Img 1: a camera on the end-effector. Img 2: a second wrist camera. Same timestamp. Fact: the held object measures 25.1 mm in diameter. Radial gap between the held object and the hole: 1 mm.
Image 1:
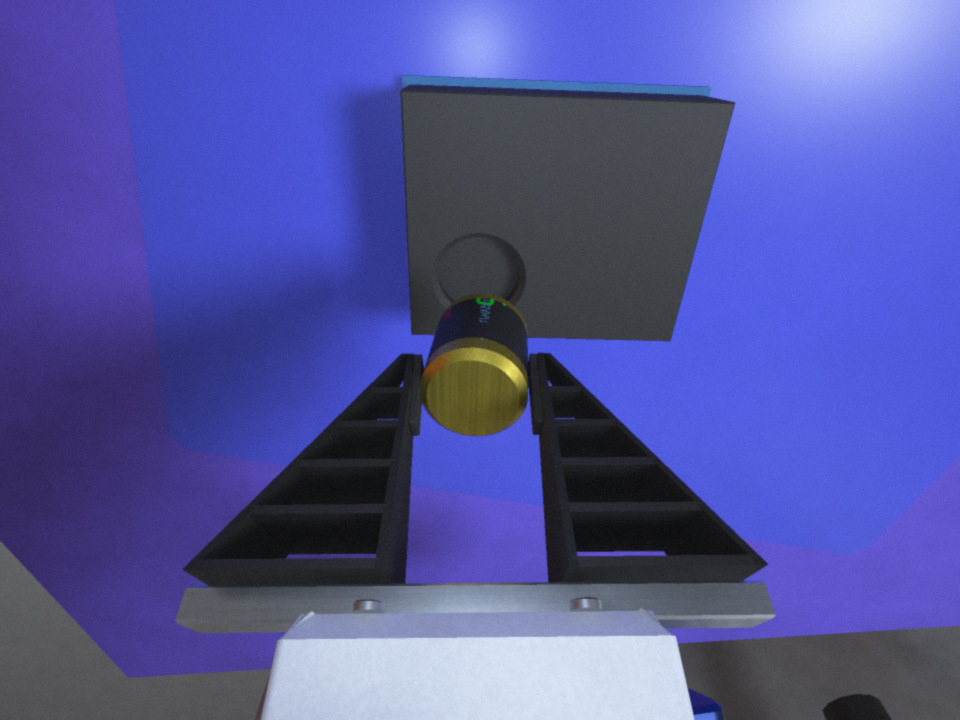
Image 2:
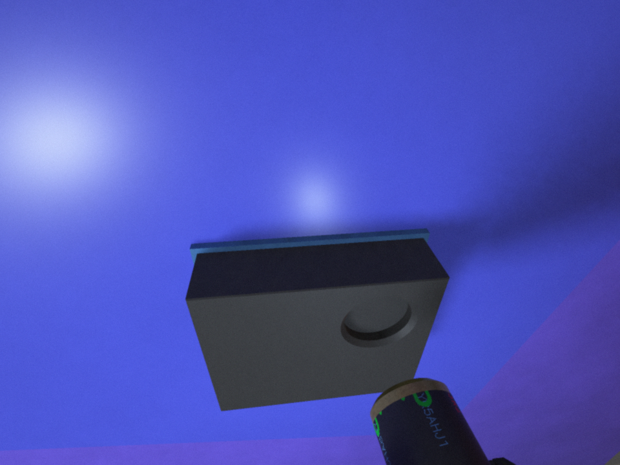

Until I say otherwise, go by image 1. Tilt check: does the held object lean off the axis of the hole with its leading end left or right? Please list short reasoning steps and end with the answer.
Leading end at (482, 331)
30 mm back along its center line: (473, 393)
If it were straight, that would be at (484, 394)
The difference has a component of 10.4 px left
At about 4.34 px/mm, that's 10.4 / 4.34 = 2.4 mm
Its tail end leans asin(2.4 / 30) = 5° that way, so its leading end points right
=> Right
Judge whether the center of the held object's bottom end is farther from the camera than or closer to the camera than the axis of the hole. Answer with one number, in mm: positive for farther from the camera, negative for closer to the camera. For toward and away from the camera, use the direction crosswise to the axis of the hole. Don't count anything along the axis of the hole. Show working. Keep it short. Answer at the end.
Image 1: leading end at (482, 331), hole at (479, 279)
Image 2: leading end at (406, 397), hole at (379, 323)
Let g be the gap along the axis, d the offset away from image 1's camera, and s the offset to the right in image 1
s ≈ 0.8 mm
In image 1 it looks 14.6 mm out along the axis: 0.39 g + 0.92 d - 0.01 s = 14.6
In image 2 it looks 22.9 mm out along the axis: 0.82 g - 0.55 d - 0.17 s = 22.9
Solving: g = 30.2 mm, d = 3.1 mm
=> +3.1
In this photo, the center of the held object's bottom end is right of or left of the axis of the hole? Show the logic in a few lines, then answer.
Leading end at (482, 331), hole at (479, 279)
Gap along the axis ≈ 30.3 mm
Pushed straight in, it lands at (481, 287)
Its miss has a component of 2.5 px right
Scale that way ≈ 3.01 px/mm
Offset = 2.5 / 3.01 = 0.8 mm
=> Right
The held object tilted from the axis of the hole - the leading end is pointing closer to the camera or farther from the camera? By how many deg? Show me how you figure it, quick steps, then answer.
If it were straight, the held object would be seen about 29° from end-on
It's seen about 29° from end-on
Its tail end leans 29 - 29 = 0°
=> 0°
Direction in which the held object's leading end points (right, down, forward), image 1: [0.07, -0.52, 0.85]
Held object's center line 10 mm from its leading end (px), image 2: (421, 431)
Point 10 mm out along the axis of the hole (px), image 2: (387, 345)
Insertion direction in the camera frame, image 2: [-0.12, -0.58, 0.81]
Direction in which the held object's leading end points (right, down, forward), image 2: [-0.20, -0.58, 0.79]
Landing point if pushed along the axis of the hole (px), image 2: (378, 318)
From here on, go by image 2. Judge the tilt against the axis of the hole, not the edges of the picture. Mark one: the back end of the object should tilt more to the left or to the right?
left
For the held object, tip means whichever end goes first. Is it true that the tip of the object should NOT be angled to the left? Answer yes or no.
yes
